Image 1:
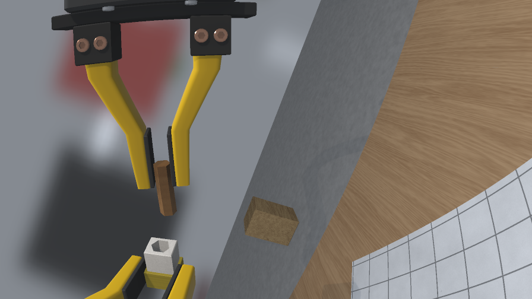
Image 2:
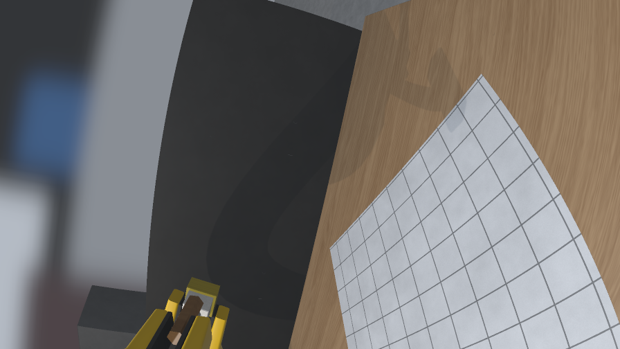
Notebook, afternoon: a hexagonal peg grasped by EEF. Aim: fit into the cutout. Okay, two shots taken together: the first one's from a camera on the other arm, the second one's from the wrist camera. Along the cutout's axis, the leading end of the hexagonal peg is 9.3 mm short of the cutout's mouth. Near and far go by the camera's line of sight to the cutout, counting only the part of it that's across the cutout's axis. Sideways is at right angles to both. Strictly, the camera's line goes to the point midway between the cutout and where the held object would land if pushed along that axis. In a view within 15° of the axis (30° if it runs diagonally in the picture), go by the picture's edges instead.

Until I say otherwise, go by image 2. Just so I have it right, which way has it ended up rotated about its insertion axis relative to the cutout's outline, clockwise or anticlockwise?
Anticlockwise
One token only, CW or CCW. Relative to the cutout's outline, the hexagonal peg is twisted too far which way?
CCW
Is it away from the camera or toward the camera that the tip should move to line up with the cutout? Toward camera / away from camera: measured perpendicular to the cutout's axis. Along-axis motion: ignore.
Away
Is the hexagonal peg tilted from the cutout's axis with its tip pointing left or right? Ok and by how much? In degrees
Right, 3 degrees
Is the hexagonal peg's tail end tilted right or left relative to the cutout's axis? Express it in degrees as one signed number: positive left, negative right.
3
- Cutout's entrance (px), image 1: (160, 246)
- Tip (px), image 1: (168, 211)
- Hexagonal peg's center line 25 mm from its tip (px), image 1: (162, 169)
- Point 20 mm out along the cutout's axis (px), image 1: (156, 213)
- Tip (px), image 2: (195, 302)
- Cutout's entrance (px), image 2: (194, 316)
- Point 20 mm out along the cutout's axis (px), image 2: (184, 340)
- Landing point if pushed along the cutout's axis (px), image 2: (199, 291)
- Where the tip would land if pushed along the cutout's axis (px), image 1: (170, 226)
